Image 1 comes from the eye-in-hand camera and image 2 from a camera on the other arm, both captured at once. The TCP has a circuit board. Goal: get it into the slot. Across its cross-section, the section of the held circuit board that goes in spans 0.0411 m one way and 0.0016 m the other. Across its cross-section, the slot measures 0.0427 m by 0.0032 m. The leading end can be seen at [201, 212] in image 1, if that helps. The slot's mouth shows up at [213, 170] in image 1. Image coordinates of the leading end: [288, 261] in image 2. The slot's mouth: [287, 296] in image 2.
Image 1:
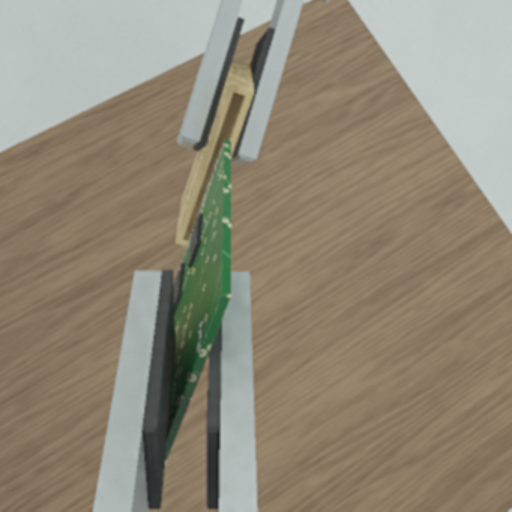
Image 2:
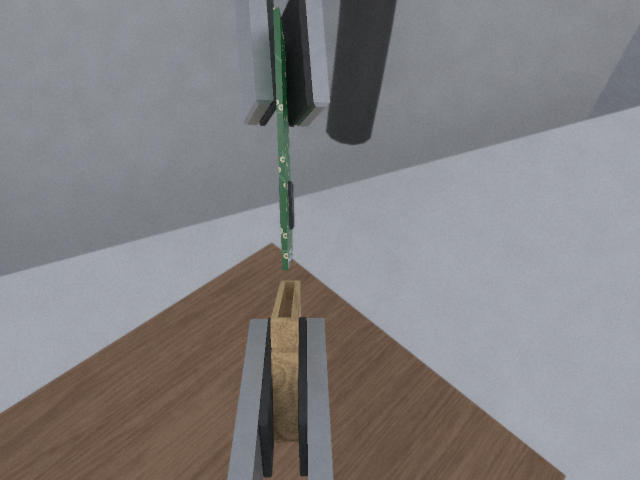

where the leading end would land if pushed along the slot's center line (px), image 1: [202, 199]
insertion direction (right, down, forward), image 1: [-0.02, -0.33, 0.95]

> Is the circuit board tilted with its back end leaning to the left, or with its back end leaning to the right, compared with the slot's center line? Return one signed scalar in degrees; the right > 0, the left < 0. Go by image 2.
-1
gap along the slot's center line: 8.8 mm
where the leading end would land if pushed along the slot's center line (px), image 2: [288, 290]
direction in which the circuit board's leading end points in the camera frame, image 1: [-0.02, -0.38, 0.93]

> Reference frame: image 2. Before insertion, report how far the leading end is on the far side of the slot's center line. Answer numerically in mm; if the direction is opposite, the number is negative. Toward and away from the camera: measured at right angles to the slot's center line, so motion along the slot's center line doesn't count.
8.5
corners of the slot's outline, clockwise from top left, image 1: [233, 91], [245, 95], [194, 243], [182, 239]
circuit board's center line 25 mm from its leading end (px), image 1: [197, 264]

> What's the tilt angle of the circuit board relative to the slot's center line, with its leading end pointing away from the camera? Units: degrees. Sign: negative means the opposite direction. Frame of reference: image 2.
-3

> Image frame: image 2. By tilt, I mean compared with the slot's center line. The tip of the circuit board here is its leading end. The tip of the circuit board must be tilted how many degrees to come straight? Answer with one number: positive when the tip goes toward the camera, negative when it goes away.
-3°
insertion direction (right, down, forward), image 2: [0.01, 0.99, 0.12]

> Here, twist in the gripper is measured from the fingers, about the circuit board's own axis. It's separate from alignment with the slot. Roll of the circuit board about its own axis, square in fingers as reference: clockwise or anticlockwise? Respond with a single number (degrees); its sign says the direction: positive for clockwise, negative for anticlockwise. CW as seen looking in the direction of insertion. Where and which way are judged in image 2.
18
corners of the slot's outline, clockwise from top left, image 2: [285, 281], [295, 281], [290, 317], [277, 317]
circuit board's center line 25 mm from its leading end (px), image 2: [285, 178]

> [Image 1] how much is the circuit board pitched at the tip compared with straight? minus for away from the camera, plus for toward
+3°

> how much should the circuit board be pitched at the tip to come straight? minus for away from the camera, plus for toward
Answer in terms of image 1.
-3°

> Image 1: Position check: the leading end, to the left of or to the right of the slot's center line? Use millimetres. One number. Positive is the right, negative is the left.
-2.1
